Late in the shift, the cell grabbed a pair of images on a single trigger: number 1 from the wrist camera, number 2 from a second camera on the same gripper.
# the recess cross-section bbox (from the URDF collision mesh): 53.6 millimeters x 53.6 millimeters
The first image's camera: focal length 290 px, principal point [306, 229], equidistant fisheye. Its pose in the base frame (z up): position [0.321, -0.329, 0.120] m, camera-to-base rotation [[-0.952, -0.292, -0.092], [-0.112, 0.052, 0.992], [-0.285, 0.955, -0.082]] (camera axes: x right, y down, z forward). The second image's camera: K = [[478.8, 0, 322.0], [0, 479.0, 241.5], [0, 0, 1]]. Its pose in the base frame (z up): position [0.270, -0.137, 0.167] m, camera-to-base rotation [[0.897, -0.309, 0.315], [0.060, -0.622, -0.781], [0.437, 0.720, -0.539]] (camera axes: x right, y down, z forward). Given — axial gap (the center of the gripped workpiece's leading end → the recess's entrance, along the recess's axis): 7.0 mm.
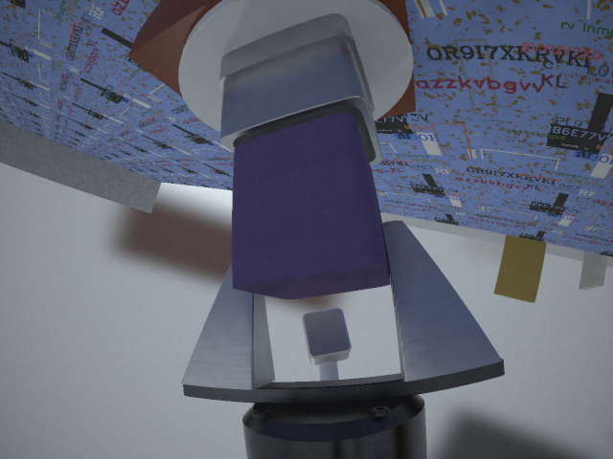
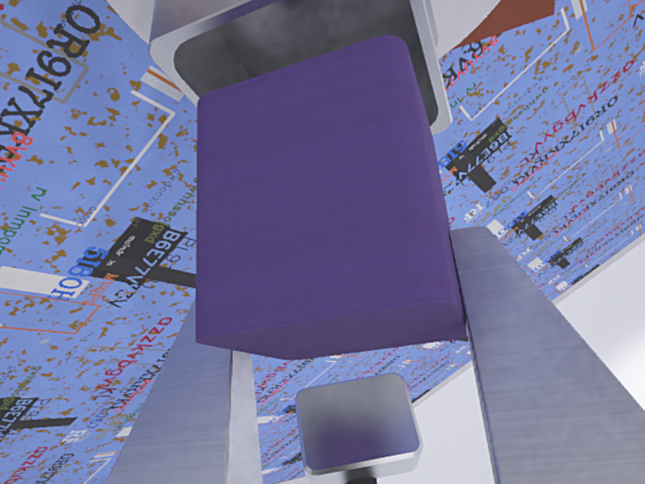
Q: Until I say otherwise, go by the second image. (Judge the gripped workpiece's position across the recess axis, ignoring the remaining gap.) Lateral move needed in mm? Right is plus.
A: -1.4 mm

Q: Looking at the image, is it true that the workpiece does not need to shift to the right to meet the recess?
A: Yes

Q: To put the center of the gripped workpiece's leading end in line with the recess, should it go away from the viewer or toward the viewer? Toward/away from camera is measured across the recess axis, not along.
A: toward

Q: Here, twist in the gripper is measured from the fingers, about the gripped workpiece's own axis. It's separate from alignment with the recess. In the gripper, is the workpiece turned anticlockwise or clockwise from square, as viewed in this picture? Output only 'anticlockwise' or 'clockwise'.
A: anticlockwise

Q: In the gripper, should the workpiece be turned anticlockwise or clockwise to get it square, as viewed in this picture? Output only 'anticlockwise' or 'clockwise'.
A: clockwise

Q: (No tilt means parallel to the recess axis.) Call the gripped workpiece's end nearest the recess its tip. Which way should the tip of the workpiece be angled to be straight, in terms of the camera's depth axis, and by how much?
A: Away from the camera, 7.0°

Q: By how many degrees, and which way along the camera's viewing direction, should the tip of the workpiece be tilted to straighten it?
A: 7.0° away from the camera
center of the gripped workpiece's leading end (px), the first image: [308, 160]
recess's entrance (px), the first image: [310, 150]
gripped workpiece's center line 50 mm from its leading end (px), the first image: [321, 279]
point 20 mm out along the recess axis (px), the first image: [315, 192]
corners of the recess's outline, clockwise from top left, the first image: [225, 141], [357, 100], [378, 161], [281, 183]
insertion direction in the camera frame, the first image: [-0.10, -0.97, 0.23]
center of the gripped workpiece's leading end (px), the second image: [326, 126]
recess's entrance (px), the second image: [317, 93]
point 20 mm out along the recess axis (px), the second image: [323, 158]
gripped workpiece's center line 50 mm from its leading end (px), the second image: [347, 325]
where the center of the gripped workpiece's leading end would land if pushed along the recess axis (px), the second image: [324, 104]
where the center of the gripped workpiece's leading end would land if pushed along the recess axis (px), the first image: [307, 146]
